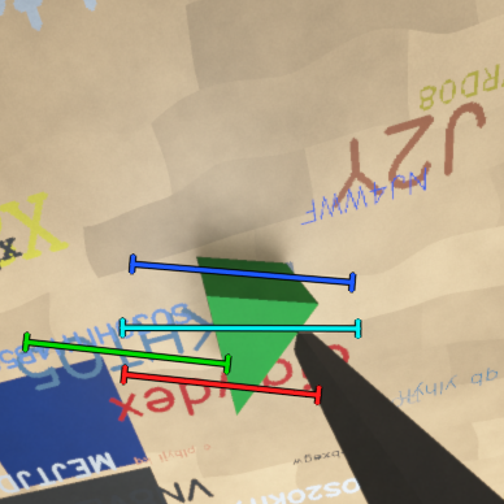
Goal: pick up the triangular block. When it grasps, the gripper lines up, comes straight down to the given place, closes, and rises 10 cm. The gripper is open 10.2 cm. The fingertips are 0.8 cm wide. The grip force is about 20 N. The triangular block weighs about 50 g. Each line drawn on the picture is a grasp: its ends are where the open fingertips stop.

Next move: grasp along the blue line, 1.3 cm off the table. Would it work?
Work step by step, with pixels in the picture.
Open fingertips: (132, 264) and (352, 282)
Way in: clear.
The fingers overlap it by 2.8 cm from their tips.
Width at the pads: 4.4 cm
Once gripped, the pads press on it head-on.
Weight: about 50 g
Center of mass: (242, 317), 1.9 cm horizontally from the middle of where it's gripped
The pads can hold that.
Answer: Yes.
